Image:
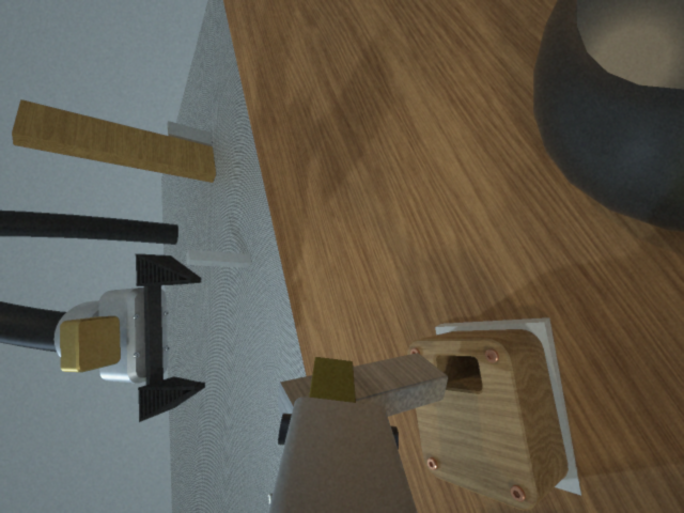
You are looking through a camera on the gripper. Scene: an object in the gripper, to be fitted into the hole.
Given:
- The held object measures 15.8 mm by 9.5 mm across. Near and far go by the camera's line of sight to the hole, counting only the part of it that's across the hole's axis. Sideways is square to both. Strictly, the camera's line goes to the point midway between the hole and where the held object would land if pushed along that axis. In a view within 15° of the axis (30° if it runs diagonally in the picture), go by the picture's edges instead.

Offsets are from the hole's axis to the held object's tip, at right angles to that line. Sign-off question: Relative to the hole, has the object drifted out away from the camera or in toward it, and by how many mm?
Out away from the camera, 2.8 mm
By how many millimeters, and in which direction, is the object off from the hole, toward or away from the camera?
2.8 mm away from the camera
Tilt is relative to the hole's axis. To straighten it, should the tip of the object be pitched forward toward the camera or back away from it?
The tip should be pitched back away from the camera.
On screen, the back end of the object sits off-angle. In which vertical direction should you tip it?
Down
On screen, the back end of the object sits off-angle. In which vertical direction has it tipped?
Up
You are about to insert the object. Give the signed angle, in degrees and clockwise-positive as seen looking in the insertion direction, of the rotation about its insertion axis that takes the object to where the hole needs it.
-27°
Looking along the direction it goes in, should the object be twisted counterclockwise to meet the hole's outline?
Yes.
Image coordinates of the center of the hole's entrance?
(456, 372)
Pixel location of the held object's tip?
(429, 375)
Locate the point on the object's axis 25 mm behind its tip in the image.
(368, 390)
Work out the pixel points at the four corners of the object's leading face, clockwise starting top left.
(416, 351), (448, 376), (443, 401), (412, 374)
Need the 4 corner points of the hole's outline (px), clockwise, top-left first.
(433, 355), (476, 356), (482, 392), (439, 387)
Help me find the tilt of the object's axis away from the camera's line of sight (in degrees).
51°
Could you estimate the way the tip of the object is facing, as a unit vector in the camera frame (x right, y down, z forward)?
[0.88, -0.03, 0.47]
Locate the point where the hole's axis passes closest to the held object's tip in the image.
(437, 379)
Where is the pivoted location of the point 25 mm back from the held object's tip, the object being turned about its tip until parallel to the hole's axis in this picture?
(375, 393)
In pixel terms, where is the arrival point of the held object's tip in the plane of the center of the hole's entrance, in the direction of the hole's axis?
(448, 368)
